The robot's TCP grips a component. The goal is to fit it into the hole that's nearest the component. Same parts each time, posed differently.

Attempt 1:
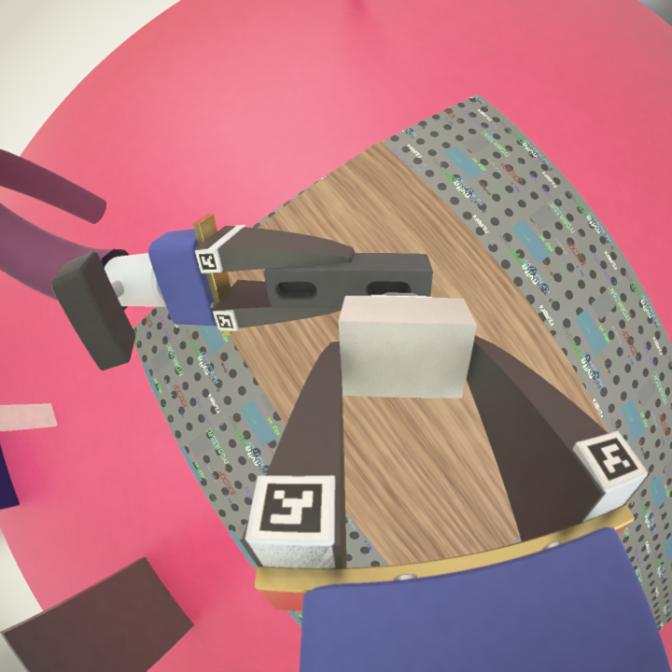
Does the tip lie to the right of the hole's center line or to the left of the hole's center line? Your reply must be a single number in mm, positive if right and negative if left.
7

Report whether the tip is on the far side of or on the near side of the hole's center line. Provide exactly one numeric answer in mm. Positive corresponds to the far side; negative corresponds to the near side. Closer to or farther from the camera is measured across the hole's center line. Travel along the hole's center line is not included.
3

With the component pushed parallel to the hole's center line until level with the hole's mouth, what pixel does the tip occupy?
(399, 294)

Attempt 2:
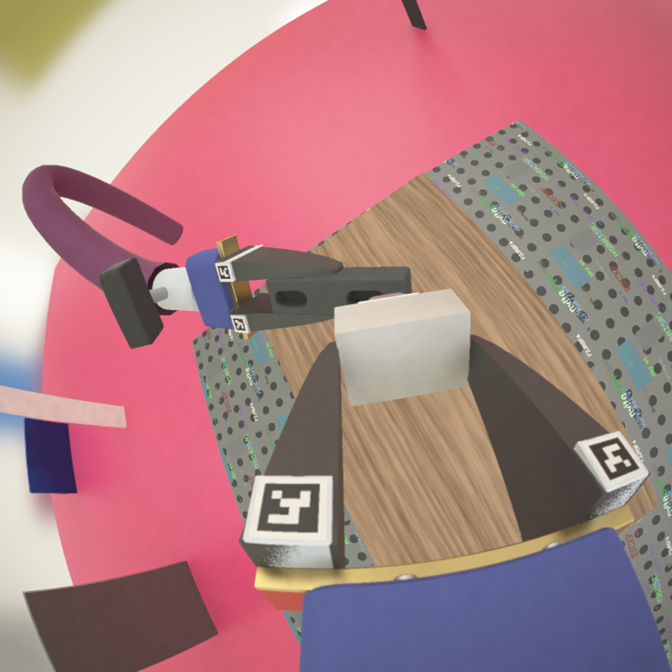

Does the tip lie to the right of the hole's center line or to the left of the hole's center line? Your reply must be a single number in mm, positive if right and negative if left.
18

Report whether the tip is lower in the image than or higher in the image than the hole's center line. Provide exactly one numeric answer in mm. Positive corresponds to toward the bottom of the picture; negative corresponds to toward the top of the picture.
-9

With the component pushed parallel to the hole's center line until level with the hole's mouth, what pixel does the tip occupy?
(392, 292)
